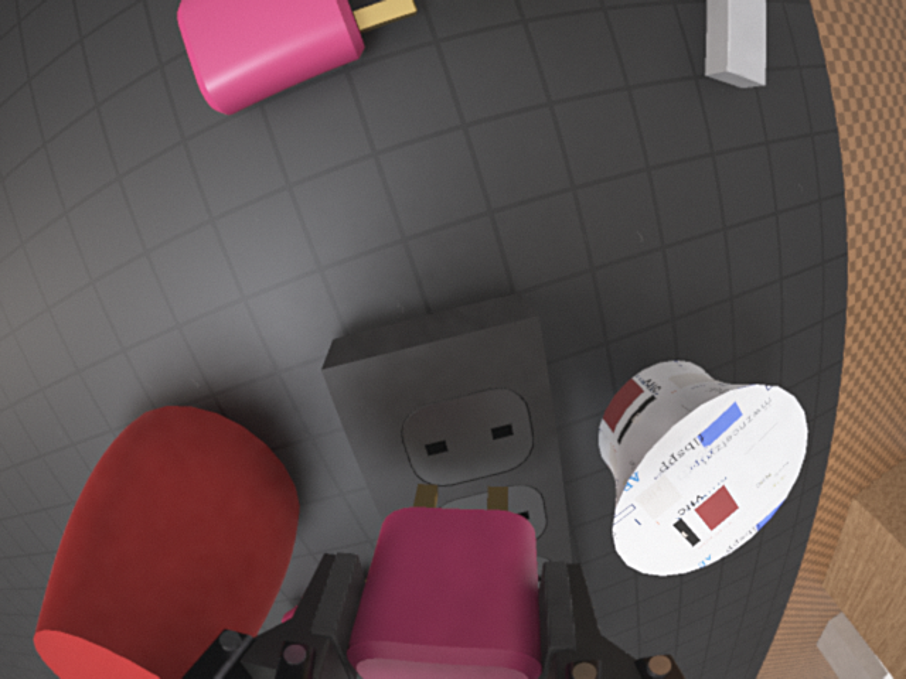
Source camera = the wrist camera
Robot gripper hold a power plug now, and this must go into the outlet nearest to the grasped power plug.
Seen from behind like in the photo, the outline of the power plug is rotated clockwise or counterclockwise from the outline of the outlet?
clockwise
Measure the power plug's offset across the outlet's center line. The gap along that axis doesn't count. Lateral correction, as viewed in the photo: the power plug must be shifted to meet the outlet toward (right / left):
Right
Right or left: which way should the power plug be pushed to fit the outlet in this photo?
It should be pushed to the right.
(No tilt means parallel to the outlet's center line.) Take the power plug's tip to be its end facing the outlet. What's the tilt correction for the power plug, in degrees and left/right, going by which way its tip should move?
11° left
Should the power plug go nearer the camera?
Yes
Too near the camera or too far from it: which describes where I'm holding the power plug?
Too far from it.
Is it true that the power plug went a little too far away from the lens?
Yes
